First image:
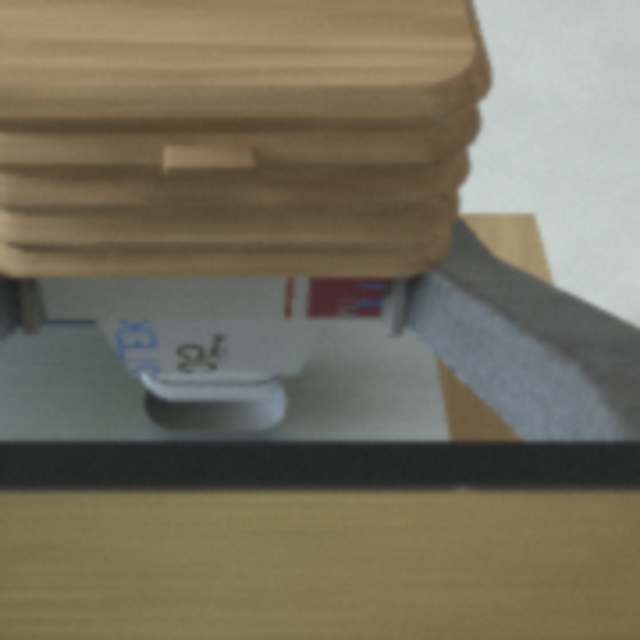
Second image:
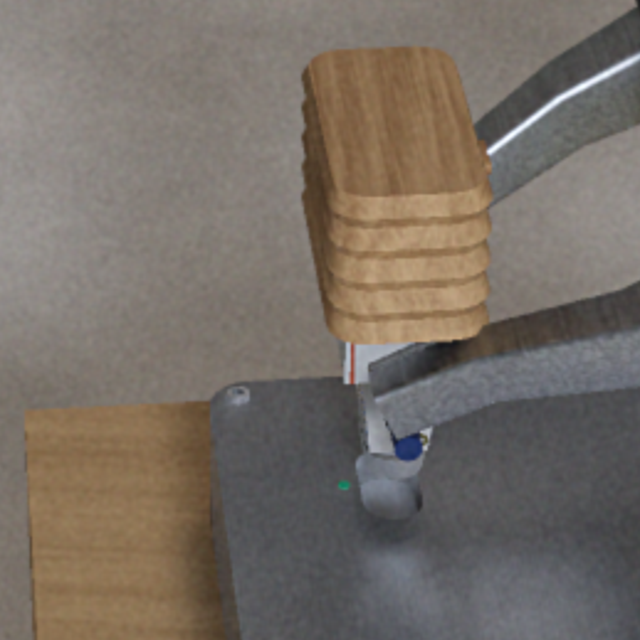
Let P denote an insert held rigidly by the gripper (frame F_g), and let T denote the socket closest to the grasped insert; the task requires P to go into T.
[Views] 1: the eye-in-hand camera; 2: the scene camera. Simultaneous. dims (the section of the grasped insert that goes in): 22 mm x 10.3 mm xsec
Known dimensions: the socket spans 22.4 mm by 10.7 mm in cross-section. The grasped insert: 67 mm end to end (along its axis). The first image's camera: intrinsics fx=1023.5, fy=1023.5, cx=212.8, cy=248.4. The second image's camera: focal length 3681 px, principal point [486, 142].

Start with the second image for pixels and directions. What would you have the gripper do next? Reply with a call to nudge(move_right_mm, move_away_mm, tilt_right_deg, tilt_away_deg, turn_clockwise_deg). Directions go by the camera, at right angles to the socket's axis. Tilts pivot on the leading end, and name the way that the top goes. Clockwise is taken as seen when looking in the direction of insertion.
nudge(0.0, 0.1, 0, 0, 0)
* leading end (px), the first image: [214, 372]
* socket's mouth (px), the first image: [215, 401]
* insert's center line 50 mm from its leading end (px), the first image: [212, 128]
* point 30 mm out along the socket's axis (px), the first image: [215, 282]
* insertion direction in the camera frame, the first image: [0.00, 0.65, 0.76]
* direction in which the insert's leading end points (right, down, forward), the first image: [0.01, 0.65, 0.76]
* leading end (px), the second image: [390, 446]
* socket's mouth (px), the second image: [389, 483]
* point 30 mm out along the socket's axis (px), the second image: [392, 342]
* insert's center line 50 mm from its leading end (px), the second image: [393, 205]
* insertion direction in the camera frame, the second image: [-0.03, 0.87, 0.49]
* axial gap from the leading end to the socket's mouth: 8.0 mm
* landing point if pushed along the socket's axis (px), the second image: [389, 483]
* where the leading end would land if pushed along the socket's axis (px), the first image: [214, 401]
